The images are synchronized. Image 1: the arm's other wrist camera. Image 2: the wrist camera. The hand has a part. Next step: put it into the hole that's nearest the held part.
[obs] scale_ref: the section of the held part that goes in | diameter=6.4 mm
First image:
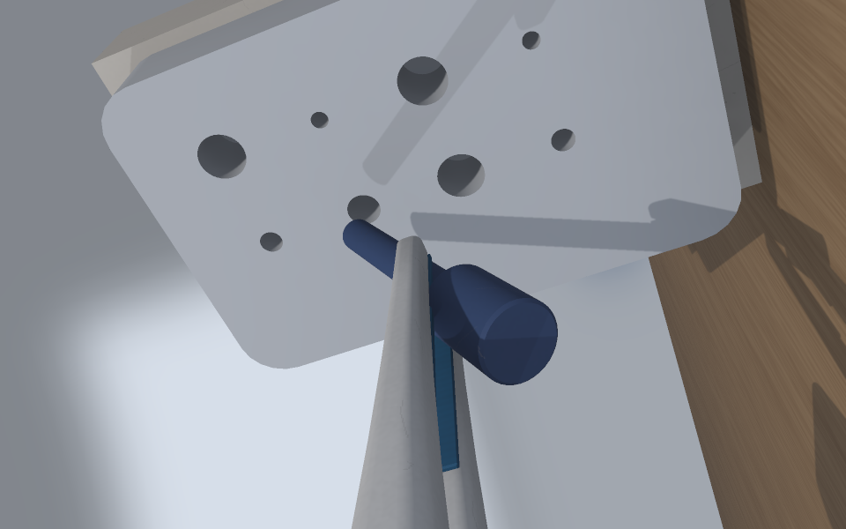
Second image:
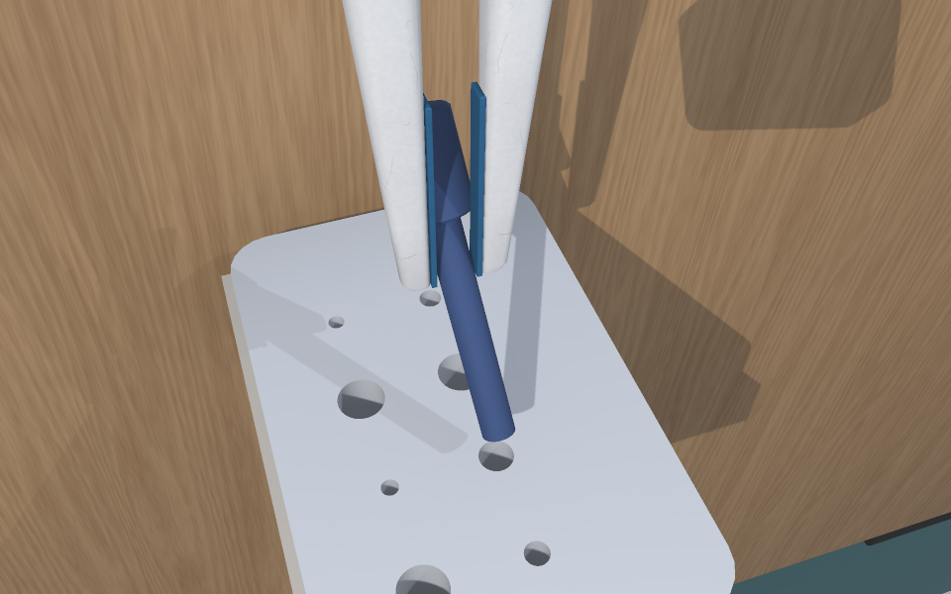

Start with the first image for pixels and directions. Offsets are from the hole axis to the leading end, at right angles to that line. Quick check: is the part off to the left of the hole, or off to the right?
It's off to the left.
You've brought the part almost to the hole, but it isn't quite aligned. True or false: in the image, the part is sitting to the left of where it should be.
True
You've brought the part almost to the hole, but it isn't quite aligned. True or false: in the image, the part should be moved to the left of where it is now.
False
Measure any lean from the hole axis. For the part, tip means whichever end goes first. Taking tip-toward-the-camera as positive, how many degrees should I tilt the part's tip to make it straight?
19.6 degrees
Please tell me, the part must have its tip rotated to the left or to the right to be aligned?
To the right.
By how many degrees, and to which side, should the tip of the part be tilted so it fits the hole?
22.0° to the right
